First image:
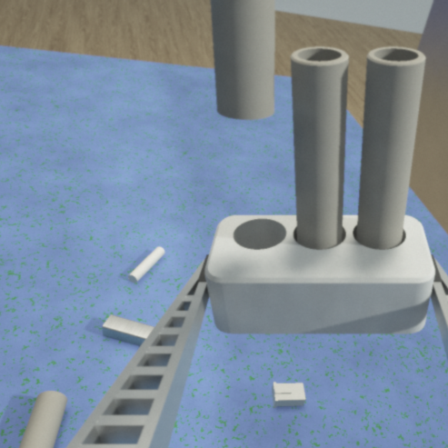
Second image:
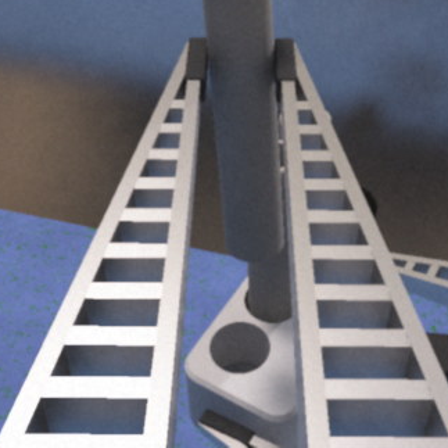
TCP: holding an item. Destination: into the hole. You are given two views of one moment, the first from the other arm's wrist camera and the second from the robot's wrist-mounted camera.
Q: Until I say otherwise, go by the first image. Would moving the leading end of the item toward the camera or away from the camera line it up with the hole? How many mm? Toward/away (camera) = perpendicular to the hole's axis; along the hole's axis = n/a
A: away, 6.6 mm

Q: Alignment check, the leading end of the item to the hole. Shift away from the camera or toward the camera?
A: away

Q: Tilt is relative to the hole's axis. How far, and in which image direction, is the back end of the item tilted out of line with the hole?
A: 4° to the right

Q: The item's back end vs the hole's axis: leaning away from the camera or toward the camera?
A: away

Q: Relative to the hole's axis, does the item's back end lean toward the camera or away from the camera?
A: away
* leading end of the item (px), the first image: (245, 110)
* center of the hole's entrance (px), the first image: (259, 233)
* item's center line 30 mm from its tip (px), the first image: (243, 5)
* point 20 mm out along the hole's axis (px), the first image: (255, 189)
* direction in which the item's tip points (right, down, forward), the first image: [-0.06, 0.83, 0.56]
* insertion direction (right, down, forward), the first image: [0.00, 0.78, 0.63]
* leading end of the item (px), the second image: (254, 242)
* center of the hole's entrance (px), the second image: (239, 346)
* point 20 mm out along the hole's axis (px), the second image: (238, 307)
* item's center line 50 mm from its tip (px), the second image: (244, 100)
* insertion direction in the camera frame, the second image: [0.02, 0.86, 0.50]
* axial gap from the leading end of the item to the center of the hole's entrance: 52.8 mm
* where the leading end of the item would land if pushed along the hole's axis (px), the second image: (256, 354)
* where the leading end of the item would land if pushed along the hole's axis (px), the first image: (258, 243)

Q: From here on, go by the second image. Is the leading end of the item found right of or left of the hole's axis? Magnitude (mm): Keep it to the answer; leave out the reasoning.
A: right, 5.8 mm

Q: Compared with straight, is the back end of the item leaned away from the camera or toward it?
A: Away from the camera

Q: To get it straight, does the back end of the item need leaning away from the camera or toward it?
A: Toward the camera
